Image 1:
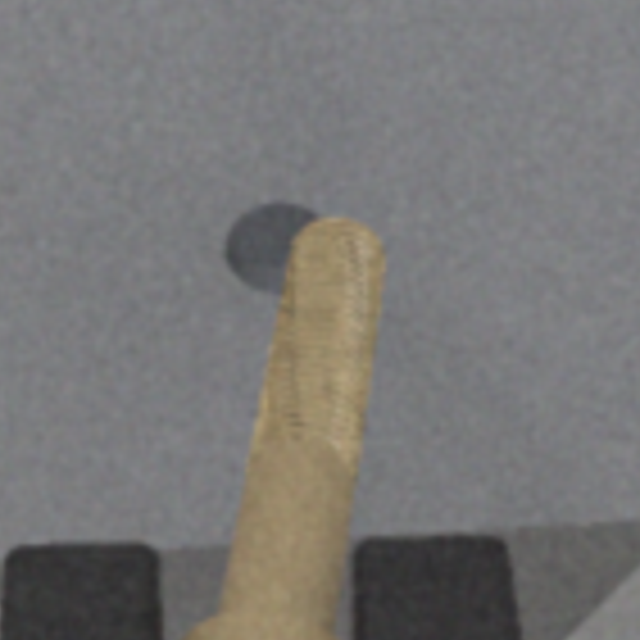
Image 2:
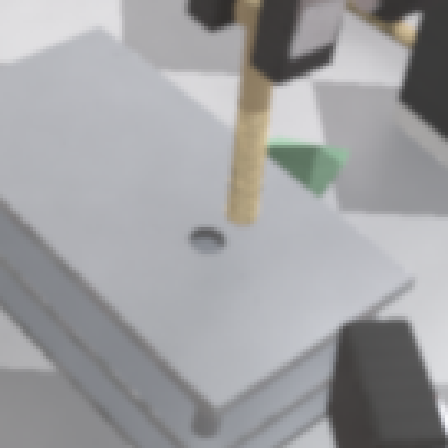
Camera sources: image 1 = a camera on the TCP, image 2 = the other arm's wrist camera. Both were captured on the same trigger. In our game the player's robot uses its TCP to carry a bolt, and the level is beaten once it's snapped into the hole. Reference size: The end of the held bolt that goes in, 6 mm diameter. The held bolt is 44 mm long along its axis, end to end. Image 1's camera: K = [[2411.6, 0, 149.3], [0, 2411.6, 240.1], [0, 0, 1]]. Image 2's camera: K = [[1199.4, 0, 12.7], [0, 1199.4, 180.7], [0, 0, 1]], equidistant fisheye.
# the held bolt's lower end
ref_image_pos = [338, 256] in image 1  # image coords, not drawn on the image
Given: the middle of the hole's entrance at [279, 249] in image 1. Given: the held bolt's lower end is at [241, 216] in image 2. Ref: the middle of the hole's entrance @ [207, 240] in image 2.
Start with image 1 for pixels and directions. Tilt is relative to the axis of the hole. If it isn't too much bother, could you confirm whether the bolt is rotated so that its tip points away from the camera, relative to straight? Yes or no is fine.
Yes
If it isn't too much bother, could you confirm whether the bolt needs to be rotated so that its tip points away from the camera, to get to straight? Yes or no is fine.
No
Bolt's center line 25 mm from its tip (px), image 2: [255, 97]
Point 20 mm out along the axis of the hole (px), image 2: [222, 158]
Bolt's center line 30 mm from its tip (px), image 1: [286, 560]
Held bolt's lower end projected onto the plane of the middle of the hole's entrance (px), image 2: [235, 243]
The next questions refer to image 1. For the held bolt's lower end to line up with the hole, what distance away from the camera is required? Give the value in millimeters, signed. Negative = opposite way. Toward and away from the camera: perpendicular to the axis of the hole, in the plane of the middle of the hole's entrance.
4
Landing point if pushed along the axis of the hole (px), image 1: [333, 196]
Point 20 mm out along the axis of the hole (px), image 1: [287, 440]
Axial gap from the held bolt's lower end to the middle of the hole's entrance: 7 mm
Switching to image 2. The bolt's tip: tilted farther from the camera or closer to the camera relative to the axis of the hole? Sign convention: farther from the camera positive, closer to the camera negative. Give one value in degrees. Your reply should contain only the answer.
-7
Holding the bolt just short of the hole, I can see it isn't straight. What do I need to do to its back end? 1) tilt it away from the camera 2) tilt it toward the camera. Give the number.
2
